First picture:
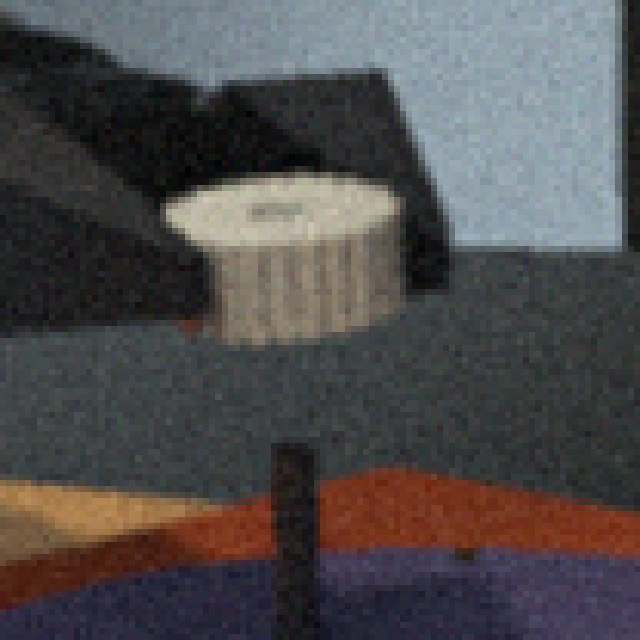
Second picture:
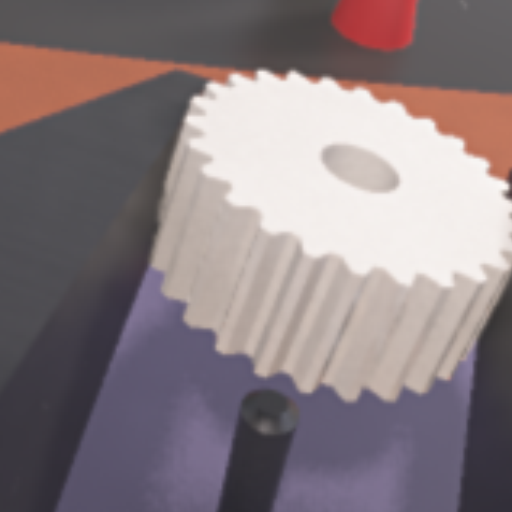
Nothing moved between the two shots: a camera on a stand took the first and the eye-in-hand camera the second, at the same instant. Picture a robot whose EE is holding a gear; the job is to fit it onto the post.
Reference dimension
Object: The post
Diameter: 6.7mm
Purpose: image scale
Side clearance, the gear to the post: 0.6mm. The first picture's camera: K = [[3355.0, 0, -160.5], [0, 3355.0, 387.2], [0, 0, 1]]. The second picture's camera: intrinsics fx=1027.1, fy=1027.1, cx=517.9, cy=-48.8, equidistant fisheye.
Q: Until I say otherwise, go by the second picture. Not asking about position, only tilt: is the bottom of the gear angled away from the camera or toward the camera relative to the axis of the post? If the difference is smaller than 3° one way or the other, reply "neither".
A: toward
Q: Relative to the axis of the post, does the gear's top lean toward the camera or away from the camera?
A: away
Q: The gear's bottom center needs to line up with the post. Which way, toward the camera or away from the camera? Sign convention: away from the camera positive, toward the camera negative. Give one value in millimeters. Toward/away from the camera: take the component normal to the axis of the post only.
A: -0.1
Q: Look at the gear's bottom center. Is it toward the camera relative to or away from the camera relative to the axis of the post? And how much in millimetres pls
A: away, 0.1 mm
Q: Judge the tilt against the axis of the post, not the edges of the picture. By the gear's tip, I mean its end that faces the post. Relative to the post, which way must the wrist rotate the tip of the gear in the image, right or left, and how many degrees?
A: Right, 6 degrees
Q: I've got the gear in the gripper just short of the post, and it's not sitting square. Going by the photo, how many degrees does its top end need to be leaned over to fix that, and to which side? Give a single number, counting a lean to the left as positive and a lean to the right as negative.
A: 6°
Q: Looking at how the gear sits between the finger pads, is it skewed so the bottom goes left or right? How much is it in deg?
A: left, 6°
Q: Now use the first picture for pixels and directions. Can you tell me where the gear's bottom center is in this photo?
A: (285, 304)
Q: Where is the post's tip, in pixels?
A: (293, 441)
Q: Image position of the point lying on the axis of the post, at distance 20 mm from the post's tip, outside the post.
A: (290, 302)
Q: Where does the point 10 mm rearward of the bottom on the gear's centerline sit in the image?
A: (280, 236)
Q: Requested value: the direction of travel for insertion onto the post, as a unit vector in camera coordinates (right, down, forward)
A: [0.05, 0.98, 0.20]
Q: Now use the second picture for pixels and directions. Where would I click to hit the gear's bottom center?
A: (313, 278)
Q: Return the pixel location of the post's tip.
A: (272, 402)
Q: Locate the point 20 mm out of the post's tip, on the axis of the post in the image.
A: (306, 276)
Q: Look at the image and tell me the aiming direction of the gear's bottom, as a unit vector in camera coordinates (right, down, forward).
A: [-0.40, 0.88, 0.24]
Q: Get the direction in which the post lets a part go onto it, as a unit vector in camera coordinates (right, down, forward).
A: [-0.31, 0.88, 0.36]
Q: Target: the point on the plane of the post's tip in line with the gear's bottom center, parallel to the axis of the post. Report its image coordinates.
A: (279, 403)
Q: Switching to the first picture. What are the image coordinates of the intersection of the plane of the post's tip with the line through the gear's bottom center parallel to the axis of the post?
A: (288, 441)
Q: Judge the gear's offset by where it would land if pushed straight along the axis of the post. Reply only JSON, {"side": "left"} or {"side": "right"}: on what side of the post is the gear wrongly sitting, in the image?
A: {"side": "left"}
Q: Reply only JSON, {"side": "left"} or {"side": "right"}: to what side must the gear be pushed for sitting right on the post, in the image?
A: {"side": "right"}
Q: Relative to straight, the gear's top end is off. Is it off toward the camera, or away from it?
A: toward
